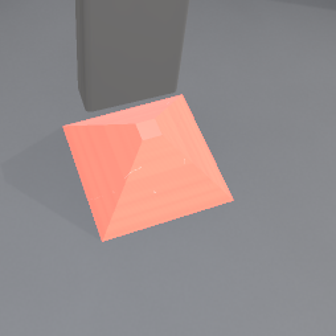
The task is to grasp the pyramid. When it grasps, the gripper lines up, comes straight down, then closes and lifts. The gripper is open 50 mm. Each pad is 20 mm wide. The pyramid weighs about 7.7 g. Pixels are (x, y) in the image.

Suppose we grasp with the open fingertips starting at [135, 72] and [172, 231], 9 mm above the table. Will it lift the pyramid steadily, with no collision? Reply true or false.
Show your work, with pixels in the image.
Way in: clear.
The fingers overlap it by 7 mm from their tips.
They meet a corner or a slope.
That's too steep for friction to hold.
Answer: false
